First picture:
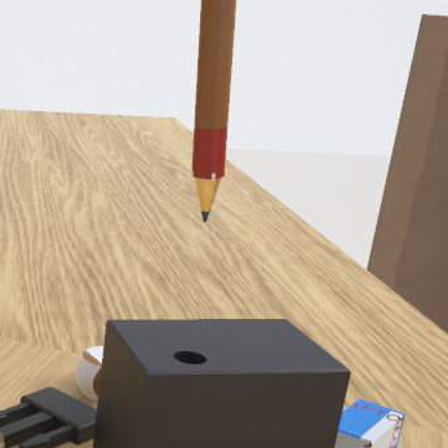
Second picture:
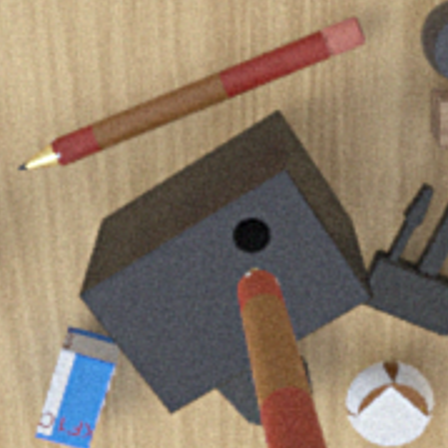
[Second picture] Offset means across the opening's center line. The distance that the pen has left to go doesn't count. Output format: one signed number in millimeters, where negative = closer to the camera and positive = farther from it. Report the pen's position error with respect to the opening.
-11.8

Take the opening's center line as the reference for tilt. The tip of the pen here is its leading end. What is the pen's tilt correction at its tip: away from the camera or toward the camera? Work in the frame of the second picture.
The tip needs 4° toward the camera.

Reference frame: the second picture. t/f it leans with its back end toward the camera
true

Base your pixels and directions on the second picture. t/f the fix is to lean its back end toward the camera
false

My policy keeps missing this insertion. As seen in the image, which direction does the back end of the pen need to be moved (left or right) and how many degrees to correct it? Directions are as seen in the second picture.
Left, 4 degrees

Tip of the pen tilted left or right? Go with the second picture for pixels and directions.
Left
